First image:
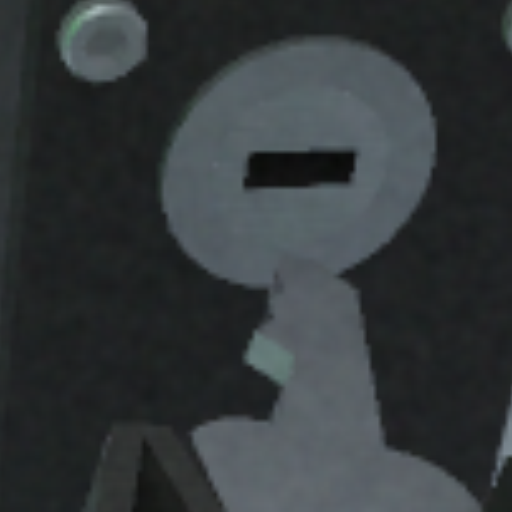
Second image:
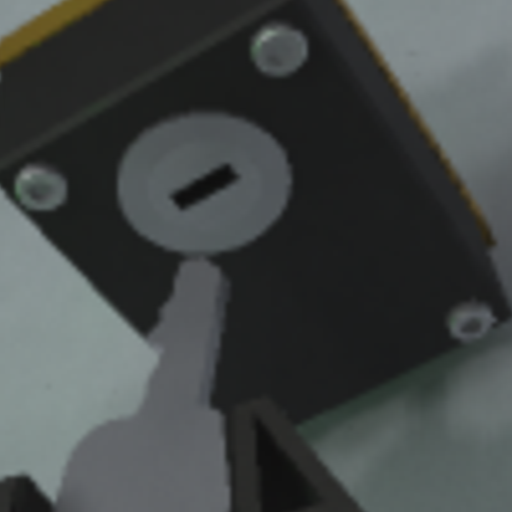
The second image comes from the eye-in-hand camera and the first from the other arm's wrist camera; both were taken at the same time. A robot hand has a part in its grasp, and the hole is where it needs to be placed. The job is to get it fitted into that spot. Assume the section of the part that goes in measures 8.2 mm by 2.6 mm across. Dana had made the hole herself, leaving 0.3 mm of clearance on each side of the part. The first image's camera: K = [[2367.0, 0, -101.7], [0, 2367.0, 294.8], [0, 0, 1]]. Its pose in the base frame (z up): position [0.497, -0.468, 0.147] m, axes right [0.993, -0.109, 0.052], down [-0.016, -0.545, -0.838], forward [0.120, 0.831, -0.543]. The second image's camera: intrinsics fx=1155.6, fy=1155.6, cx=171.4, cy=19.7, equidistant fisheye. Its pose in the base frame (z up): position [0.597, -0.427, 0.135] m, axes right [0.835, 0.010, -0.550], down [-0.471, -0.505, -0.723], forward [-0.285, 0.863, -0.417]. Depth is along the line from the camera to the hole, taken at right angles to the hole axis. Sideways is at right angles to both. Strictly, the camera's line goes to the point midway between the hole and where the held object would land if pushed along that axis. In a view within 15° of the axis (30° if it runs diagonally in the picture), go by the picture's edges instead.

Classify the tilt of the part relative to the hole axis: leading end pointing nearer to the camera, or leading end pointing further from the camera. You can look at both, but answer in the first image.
further

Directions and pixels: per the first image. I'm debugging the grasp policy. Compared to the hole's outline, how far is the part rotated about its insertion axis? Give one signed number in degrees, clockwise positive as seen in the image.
9°

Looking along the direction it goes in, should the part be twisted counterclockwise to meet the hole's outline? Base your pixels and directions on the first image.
Yes.

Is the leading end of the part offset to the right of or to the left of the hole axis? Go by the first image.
left

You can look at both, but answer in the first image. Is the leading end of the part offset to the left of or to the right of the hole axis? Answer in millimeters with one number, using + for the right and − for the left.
-4.3

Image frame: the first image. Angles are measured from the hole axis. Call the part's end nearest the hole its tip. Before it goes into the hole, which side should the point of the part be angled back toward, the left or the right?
It should be angled back toward the left.

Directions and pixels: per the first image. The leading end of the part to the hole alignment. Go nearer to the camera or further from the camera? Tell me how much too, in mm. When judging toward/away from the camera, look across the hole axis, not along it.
0.1 mm nearer

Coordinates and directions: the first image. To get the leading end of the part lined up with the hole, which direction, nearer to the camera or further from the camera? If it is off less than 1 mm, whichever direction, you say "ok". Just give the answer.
ok
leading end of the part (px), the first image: [293, 270]
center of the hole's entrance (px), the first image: [300, 168]
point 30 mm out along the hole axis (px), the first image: [440, 392]
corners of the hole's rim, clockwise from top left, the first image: [247, 153], [357, 148], [351, 184], [242, 189]
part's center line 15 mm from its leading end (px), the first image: [309, 385]
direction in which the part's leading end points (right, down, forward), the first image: [0.07, -0.53, 0.84]
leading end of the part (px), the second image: [197, 265]
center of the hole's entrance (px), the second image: [204, 187]
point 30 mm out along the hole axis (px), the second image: [223, 355]
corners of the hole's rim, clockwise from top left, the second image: [168, 195], [227, 162], [241, 179], [182, 211]
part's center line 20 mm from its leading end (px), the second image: [170, 398]
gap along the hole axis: 10.4 mm
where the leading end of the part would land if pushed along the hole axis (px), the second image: [192, 212]
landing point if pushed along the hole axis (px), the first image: [252, 199]
